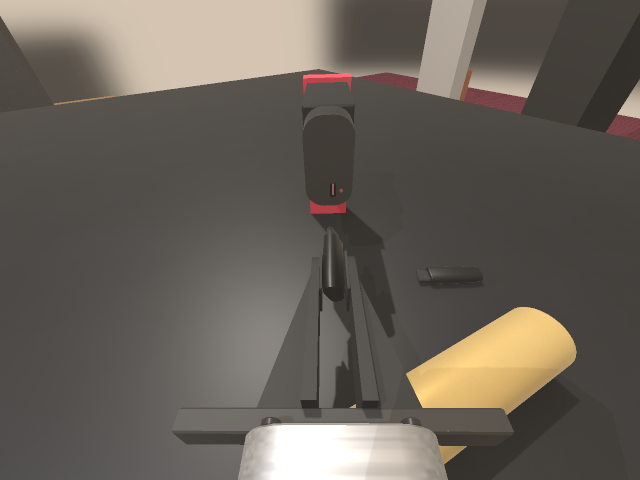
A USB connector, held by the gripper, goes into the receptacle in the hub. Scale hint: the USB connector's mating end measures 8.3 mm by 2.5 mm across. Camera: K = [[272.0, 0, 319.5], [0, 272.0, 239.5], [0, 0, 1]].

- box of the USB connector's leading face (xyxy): [327, 226, 338, 237]
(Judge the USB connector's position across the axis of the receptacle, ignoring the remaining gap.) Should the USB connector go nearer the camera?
Yes
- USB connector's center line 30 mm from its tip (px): (333, 276)
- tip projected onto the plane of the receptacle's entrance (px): (332, 210)
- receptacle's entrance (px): (333, 190)
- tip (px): (333, 231)
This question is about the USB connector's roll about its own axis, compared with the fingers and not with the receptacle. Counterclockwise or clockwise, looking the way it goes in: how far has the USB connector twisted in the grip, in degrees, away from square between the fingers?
counterclockwise, 31 degrees
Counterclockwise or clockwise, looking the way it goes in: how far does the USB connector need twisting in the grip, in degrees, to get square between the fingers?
clockwise, 31 degrees
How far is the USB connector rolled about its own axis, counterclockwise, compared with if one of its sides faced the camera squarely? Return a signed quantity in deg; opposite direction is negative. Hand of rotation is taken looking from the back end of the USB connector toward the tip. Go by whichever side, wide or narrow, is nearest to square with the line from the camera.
30
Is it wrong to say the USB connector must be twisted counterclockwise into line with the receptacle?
Yes
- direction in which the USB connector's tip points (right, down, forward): [0.03, -0.67, 0.74]
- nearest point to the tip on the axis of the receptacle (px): (334, 210)
